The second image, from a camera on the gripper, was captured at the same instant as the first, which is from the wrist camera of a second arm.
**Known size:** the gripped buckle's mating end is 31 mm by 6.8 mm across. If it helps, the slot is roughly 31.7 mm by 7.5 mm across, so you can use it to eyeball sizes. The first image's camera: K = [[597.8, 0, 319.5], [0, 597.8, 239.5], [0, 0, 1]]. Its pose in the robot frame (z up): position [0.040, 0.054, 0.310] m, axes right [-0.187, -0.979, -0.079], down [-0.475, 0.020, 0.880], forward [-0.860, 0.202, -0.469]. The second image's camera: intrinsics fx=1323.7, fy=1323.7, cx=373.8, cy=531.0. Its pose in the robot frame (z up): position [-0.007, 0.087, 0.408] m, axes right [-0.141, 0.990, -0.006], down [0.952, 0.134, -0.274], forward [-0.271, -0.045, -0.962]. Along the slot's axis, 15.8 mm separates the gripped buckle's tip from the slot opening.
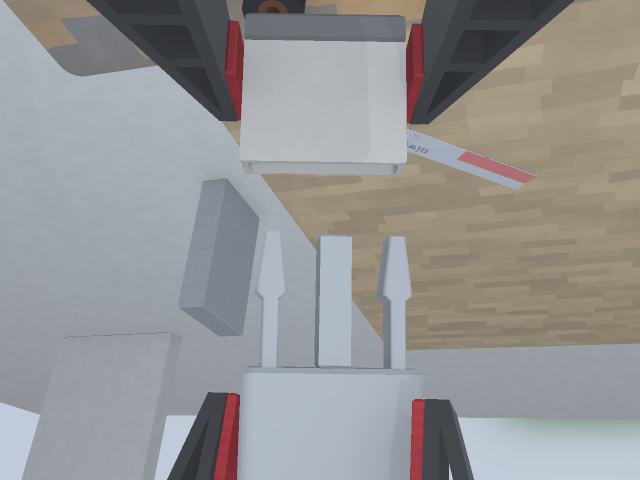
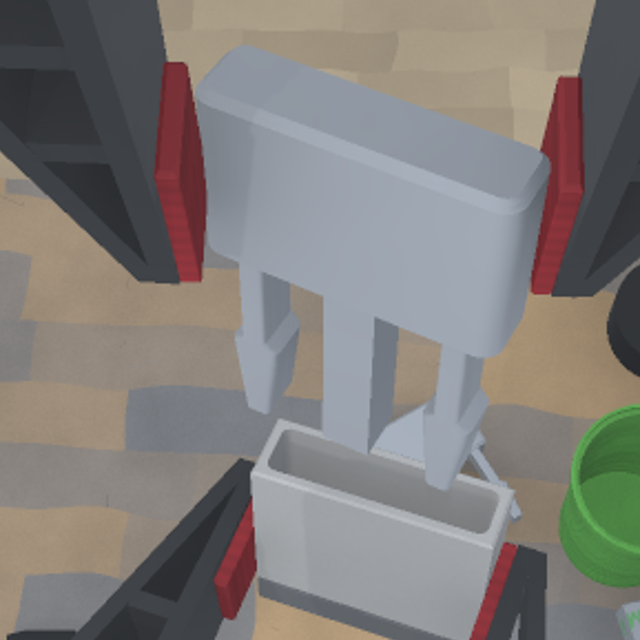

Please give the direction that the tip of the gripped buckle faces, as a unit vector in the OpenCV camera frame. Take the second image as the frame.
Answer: [-0.04, 0.55, 0.83]
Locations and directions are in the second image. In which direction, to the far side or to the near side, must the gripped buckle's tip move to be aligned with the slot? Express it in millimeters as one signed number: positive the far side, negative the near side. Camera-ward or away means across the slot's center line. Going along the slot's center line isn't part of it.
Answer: 4
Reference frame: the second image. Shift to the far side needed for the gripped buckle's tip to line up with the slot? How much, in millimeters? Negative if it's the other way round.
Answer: 4
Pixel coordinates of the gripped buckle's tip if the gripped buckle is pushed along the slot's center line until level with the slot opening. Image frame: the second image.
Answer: (354, 501)
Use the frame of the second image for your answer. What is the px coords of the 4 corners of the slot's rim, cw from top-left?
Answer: (284, 426), (502, 493), (486, 536), (264, 467)
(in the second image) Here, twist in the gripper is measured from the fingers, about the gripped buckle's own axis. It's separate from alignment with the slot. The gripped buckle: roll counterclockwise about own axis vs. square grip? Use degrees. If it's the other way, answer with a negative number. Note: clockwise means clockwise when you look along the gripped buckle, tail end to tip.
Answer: -25.8
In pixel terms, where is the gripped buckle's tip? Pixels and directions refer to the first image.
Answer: (333, 237)
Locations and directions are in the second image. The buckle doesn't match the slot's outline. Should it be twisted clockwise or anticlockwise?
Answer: anticlockwise
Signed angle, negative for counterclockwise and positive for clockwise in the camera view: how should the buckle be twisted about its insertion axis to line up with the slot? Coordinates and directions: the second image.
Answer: -7.4°
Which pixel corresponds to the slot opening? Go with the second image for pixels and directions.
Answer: (383, 480)
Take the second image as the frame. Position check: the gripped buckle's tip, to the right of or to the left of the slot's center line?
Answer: left
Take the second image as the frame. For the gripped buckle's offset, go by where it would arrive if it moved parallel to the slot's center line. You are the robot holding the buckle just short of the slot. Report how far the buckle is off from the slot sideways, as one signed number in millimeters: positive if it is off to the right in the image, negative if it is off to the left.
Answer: -4 mm
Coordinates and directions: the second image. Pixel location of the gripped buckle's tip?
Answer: (357, 429)
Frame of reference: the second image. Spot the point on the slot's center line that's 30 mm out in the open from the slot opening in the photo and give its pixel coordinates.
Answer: (393, 329)
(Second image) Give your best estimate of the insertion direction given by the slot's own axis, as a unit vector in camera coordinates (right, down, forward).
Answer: [-0.04, 0.55, 0.83]
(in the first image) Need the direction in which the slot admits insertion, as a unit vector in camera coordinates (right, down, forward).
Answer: [0.02, -0.98, 0.18]
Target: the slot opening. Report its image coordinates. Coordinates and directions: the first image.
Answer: (323, 168)
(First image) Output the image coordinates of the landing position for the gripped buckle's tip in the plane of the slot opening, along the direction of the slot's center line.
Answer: (334, 162)
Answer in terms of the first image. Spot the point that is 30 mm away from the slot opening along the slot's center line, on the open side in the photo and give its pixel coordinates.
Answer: (320, 309)
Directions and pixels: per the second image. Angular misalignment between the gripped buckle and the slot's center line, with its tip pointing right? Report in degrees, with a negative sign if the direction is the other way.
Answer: 0.0
